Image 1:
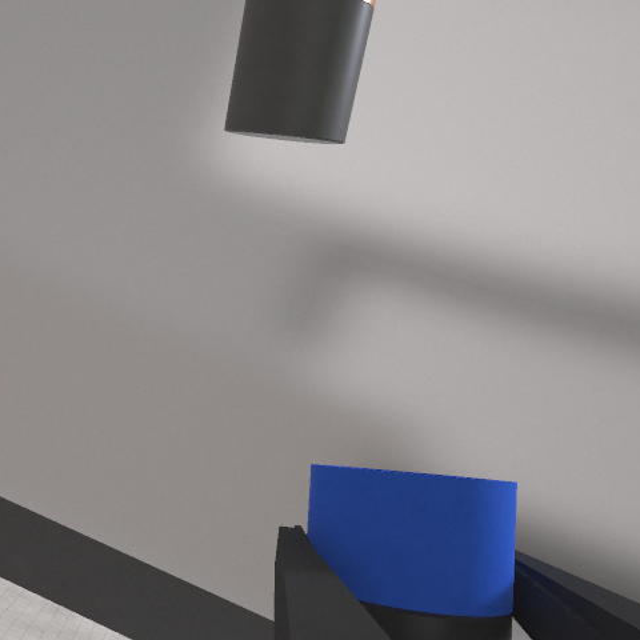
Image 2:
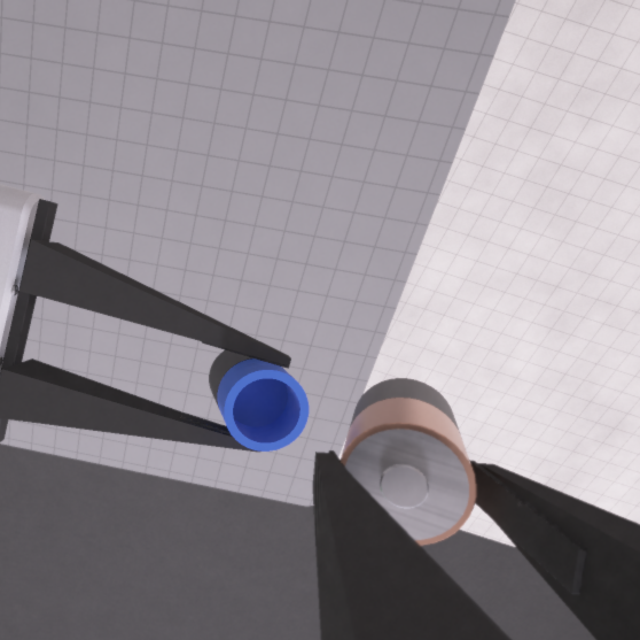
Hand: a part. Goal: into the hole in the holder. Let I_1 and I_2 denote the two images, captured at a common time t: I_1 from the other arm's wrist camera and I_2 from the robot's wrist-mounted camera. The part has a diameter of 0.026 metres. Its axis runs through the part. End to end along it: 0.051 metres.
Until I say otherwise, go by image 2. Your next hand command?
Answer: Swing the part's tail end 23 degrees right and 2 degrees toward the bottom of the picture, pivoting on its leading end. Shift the part 22.7 mm left and 18.4 mm toward the bottom of the picture. Then push it straight in.
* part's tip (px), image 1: [283, 138]
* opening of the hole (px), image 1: [408, 472]
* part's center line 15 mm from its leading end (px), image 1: [297, 63]
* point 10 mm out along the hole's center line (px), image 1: [410, 418]
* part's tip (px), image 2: [402, 423]
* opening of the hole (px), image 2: [266, 411]
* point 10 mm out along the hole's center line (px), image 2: [271, 418]
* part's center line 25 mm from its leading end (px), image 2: [403, 449]
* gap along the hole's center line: 70.5 mm
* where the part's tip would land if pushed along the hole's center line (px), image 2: [325, 366]
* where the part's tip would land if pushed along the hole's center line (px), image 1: [262, 459]
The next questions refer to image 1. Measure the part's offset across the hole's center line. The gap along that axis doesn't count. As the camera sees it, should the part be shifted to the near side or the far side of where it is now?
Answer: the near side
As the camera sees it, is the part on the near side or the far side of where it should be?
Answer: the far side
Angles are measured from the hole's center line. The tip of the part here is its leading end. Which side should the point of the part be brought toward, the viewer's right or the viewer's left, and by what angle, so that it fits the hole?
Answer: The viewer's right, 9°
